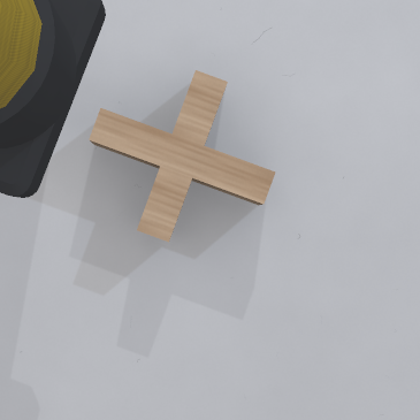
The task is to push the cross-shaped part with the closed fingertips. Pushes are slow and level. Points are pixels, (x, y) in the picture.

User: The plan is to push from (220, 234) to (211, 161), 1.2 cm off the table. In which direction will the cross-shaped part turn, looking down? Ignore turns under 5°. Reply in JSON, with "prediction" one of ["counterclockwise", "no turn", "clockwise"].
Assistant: {"prediction": "counterclockwise"}
